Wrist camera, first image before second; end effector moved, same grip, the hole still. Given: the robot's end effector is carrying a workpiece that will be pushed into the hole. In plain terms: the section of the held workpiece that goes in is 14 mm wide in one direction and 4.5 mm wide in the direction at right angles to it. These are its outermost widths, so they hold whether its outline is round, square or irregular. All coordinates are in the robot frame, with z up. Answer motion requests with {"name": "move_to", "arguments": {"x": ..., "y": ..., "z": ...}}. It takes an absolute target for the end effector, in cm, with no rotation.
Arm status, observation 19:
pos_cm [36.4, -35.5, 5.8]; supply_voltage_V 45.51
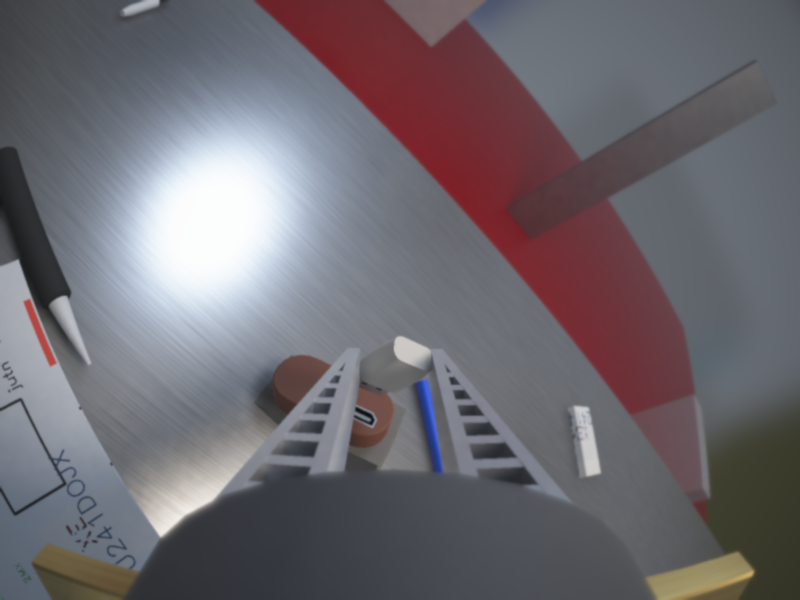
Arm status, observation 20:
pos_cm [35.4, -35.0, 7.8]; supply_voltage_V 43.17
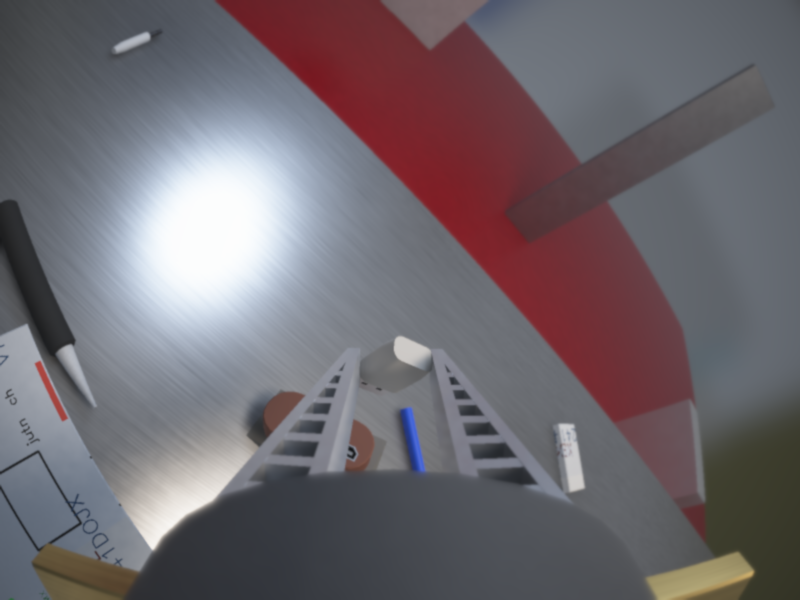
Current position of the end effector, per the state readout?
[35.4, -35.0, 7.8]
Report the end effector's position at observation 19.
[36.4, -35.5, 5.8]
